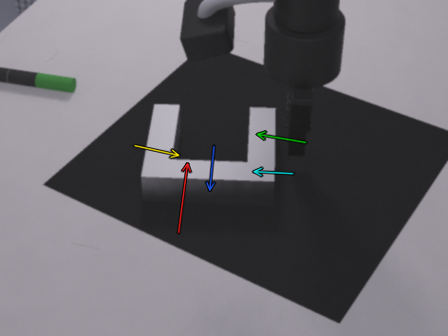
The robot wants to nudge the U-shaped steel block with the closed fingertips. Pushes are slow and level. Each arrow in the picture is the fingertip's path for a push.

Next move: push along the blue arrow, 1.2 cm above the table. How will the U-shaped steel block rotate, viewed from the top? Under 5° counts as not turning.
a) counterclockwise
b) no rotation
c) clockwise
b

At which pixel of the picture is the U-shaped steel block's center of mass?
(210, 160)

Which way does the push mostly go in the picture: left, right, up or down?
down

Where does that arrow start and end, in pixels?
From (214, 146) to (209, 190)
